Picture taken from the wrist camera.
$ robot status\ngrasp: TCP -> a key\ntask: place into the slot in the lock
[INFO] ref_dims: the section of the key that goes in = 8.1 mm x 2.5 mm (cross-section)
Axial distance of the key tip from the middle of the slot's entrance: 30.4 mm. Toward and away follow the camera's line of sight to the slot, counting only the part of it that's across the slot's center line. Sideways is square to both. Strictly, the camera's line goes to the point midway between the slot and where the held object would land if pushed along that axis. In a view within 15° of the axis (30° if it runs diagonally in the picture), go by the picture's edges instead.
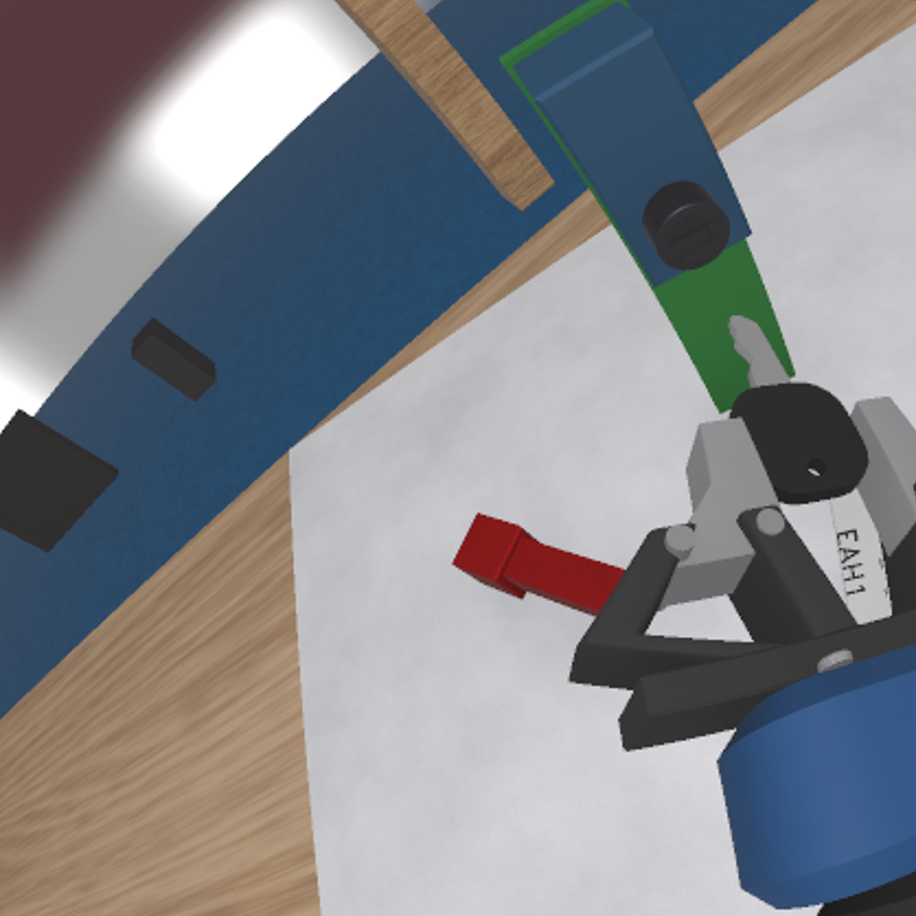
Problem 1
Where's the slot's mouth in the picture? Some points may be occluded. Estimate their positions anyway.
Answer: (694, 238)

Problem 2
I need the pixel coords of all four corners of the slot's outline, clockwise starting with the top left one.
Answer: (677, 242), (706, 226), (710, 234), (682, 250)

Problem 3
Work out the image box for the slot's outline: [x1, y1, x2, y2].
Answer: [677, 226, 710, 250]

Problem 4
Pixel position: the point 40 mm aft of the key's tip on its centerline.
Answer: (811, 466)

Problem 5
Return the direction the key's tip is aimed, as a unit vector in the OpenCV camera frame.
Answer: [-0.04, -0.75, 0.66]

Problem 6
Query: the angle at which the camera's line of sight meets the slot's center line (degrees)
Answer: 41 degrees

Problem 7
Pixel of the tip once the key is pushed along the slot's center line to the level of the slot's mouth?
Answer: (686, 241)

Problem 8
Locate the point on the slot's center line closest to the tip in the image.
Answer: (743, 316)

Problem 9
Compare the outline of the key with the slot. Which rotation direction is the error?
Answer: Clockwise

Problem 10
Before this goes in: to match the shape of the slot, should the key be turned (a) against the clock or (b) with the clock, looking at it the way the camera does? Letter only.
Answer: a

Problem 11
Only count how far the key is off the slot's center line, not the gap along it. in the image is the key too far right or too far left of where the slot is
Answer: too far left
